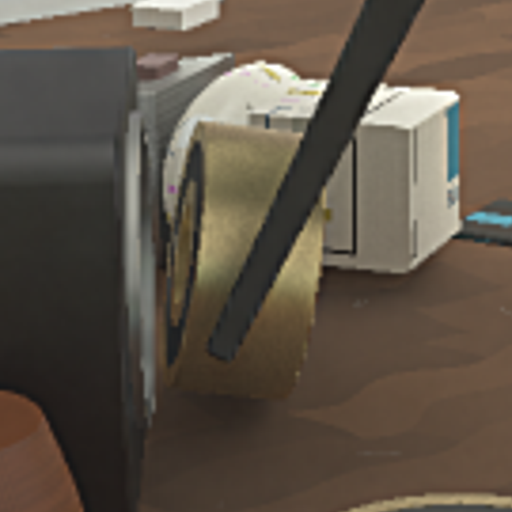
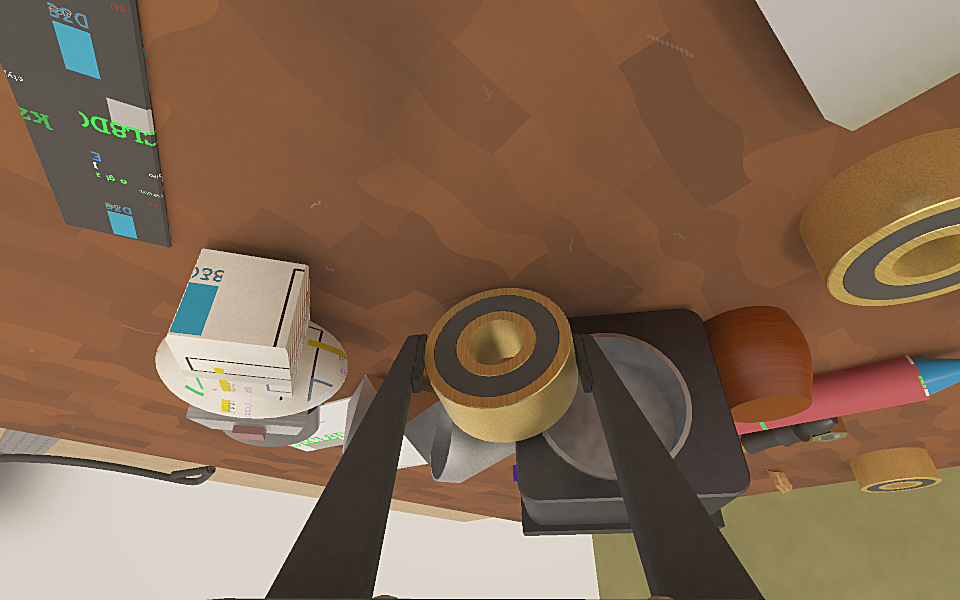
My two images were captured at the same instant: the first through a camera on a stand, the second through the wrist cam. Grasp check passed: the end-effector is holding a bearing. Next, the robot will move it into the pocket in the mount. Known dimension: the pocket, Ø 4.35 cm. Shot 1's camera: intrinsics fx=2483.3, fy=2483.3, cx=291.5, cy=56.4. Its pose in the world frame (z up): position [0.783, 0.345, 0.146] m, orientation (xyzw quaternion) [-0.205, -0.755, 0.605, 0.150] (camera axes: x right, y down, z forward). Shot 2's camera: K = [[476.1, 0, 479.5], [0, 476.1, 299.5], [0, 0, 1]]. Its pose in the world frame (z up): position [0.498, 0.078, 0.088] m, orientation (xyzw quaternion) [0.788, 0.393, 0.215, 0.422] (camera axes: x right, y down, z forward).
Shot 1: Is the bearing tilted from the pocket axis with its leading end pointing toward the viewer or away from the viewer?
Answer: Toward
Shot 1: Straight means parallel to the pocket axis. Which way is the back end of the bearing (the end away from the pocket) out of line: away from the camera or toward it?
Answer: Away from the camera
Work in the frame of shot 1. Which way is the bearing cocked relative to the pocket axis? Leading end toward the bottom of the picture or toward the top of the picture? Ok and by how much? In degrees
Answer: Up, 8°
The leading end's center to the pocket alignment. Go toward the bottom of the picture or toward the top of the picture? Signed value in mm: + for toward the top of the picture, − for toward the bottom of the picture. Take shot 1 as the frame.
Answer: -2.4
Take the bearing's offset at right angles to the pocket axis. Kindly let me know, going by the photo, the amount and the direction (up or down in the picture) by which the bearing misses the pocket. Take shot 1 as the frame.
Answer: Up, 2.4 mm
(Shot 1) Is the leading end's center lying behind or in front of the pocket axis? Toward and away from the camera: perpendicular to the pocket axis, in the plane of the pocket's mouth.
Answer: Behind
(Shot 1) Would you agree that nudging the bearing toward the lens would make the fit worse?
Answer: No
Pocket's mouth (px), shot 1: (146, 269)
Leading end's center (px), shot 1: (183, 253)
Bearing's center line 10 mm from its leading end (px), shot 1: (244, 260)
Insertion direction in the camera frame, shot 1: [-1.00, 0.03, -0.02]
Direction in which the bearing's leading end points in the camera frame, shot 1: [-0.98, -0.13, -0.15]
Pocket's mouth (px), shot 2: (610, 399)
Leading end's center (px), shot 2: (508, 378)
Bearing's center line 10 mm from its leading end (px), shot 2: (501, 359)
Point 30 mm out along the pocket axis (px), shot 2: (619, 355)
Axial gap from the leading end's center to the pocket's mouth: 4.5 mm
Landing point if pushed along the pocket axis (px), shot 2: (509, 384)
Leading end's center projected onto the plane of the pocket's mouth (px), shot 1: (155, 253)
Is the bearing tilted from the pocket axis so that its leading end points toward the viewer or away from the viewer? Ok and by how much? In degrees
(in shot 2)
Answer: Toward, 10°
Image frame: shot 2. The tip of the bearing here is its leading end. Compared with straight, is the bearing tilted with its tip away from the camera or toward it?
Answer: It's tilted with its tip toward the camera.
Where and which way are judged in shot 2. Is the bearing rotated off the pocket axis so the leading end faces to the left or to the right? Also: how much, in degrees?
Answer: Right, 6°
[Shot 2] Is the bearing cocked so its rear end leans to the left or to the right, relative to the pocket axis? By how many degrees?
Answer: Left, 6°
